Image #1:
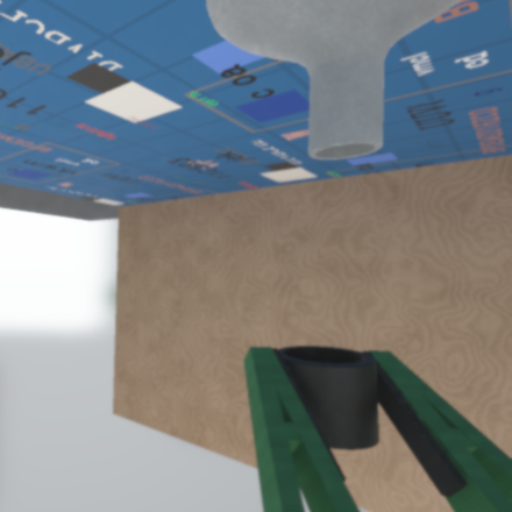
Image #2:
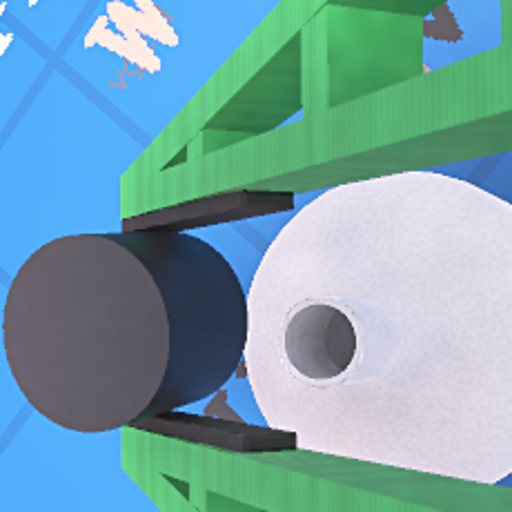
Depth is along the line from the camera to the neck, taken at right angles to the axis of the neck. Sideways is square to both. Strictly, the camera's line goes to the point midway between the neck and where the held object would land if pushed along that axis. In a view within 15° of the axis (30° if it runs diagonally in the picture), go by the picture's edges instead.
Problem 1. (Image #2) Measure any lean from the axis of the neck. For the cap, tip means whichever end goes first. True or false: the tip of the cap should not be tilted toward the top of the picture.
True
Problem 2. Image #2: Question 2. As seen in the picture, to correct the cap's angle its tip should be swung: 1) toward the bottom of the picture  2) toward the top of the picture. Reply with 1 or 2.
1
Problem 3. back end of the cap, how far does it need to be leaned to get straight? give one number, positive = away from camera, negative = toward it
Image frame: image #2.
-2°
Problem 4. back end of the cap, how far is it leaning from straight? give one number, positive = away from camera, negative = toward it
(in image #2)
+2°
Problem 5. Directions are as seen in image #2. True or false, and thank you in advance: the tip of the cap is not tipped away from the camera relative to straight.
True
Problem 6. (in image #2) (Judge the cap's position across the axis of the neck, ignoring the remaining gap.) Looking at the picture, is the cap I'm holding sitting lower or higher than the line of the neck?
higher
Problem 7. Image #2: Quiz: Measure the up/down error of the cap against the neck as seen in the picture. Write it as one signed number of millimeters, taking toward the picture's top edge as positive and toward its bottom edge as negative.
+3.3 mm
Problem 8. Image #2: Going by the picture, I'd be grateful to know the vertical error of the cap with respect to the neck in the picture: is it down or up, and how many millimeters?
Up, 3.3 mm
